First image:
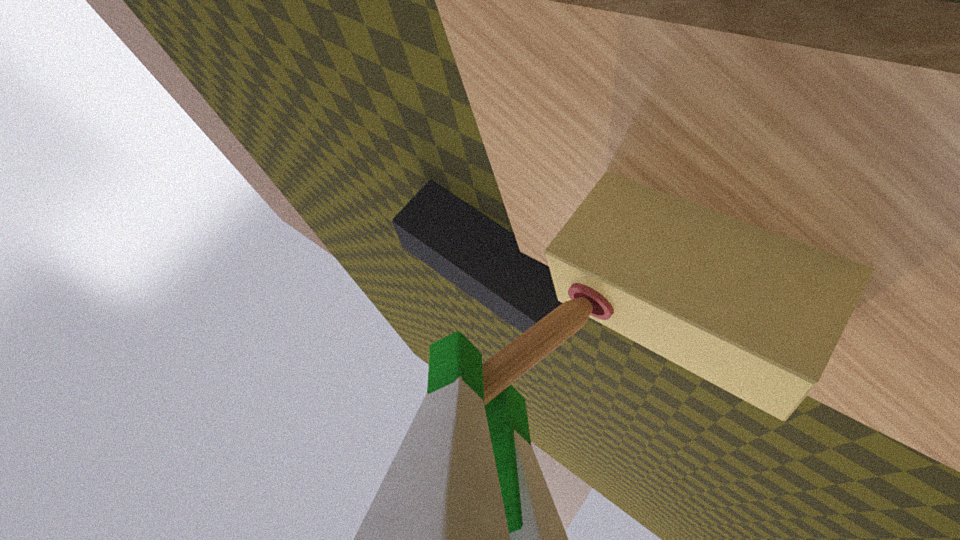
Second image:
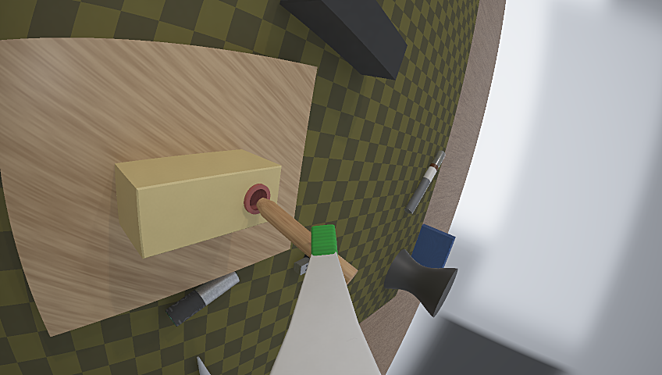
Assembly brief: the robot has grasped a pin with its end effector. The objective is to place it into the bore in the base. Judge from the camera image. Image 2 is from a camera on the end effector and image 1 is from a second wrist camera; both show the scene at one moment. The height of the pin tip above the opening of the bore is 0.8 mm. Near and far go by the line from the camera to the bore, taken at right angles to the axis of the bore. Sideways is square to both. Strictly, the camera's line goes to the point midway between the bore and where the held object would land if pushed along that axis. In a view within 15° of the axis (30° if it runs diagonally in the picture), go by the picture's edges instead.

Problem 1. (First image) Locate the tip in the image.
(585, 304)

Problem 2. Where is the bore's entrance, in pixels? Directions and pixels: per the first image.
(588, 304)

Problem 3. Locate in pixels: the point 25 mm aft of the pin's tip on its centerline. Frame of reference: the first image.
(505, 366)

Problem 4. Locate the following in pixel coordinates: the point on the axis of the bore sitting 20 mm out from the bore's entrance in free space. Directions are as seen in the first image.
(539, 373)

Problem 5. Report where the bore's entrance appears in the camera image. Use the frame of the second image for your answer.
(258, 199)

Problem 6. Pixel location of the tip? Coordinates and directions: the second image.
(260, 202)

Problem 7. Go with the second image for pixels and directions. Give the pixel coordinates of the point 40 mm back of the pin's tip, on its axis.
(346, 274)

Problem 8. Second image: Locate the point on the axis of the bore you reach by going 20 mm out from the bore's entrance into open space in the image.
(298, 221)

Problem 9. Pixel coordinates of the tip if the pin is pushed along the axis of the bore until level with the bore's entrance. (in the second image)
(258, 201)

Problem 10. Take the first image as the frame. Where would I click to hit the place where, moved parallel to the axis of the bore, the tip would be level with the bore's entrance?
(587, 302)

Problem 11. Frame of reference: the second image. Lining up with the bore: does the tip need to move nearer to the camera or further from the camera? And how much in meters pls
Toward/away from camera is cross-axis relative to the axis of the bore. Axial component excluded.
Nearer, 0.001 m

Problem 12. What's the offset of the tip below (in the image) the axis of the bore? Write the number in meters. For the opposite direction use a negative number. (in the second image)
0.000

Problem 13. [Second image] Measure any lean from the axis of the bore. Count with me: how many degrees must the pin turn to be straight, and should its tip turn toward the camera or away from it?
16.7 degrees, away from the camera.

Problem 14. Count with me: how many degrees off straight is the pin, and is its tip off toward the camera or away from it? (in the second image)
16.7 degrees, toward the camera.
